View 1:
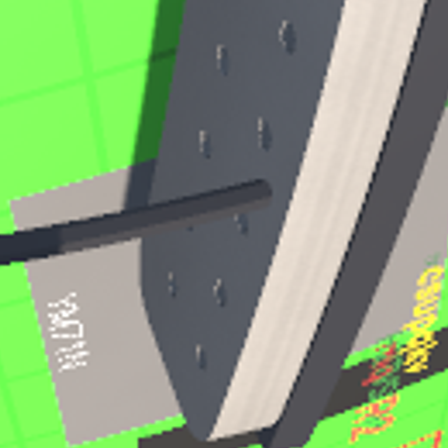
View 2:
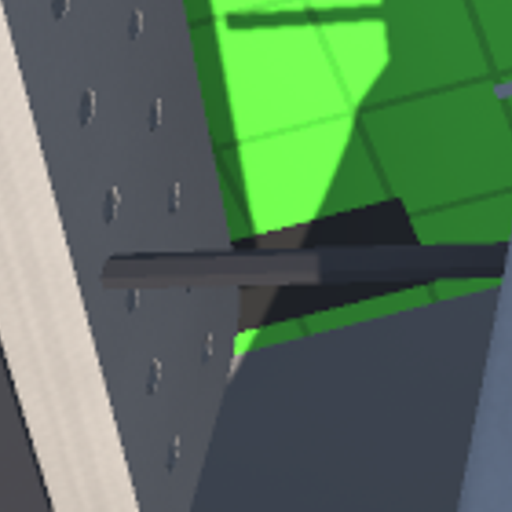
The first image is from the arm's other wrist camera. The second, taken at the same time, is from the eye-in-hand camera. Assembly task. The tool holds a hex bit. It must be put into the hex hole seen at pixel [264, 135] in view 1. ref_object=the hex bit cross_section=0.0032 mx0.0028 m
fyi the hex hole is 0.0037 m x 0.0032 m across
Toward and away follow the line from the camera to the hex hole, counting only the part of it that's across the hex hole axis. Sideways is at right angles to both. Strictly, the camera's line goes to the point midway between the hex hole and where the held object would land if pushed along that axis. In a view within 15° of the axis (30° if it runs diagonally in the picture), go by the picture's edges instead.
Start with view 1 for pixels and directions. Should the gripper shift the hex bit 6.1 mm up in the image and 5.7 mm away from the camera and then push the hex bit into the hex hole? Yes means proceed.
No. Tilt the hex bit's rear end 3° up in the image and 2° away from the camera, pivoting on its leading end. Then make that move, and push it straight in.
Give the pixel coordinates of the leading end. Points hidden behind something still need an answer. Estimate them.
(266,192)
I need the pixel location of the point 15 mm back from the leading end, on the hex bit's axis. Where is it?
(129,224)
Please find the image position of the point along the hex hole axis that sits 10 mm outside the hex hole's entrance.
(178,150)
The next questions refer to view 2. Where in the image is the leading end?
(107,271)
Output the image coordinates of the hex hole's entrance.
(110,205)
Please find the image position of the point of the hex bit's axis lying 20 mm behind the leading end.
(298,265)
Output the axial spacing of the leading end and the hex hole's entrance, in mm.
3.0
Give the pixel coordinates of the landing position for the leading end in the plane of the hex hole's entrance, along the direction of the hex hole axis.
(77,274)
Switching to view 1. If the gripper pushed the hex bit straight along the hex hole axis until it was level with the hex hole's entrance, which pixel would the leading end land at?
(293,186)
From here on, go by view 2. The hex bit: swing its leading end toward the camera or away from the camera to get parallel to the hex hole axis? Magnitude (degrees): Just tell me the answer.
3° toward
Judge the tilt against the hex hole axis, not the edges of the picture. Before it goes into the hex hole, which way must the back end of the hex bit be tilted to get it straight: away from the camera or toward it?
The back end must be tilted 3° away from the camera.
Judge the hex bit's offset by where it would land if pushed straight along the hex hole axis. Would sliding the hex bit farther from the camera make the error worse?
No
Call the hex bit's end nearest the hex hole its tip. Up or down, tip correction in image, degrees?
Down 3°
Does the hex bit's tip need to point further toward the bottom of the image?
Yes
